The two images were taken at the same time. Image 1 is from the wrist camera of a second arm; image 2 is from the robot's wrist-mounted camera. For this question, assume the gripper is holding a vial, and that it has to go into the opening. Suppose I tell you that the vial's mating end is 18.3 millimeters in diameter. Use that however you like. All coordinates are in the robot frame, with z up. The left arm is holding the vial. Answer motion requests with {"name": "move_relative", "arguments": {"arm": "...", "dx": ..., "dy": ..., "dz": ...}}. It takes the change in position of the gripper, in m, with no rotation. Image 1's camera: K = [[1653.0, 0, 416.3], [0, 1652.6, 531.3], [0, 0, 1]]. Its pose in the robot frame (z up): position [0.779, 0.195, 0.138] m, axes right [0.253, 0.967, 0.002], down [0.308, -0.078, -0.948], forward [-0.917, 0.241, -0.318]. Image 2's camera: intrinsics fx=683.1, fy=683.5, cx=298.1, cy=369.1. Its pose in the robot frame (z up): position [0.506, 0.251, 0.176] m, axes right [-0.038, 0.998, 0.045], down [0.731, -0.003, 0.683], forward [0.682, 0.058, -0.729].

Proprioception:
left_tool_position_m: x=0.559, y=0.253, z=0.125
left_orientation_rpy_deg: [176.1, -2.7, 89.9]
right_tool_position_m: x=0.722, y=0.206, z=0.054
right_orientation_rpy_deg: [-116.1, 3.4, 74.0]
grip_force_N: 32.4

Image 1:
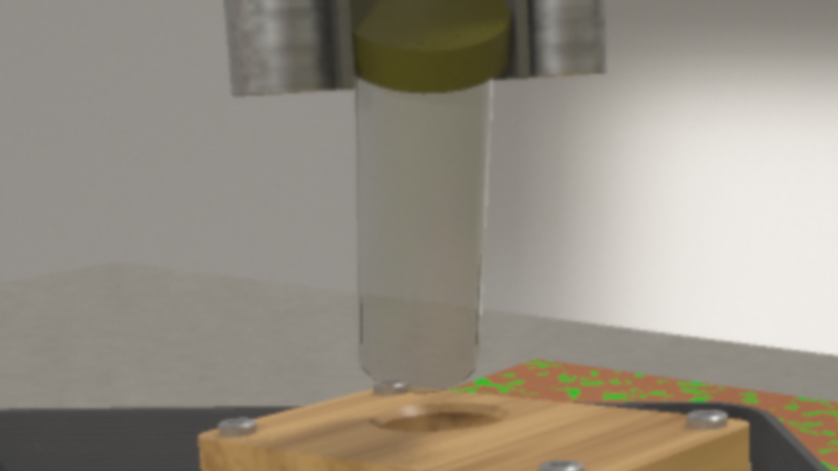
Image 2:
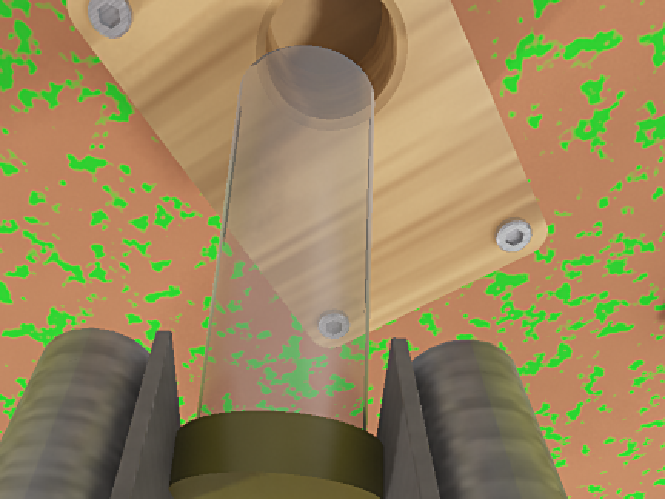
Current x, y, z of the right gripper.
x=0.722, y=0.206, z=0.054
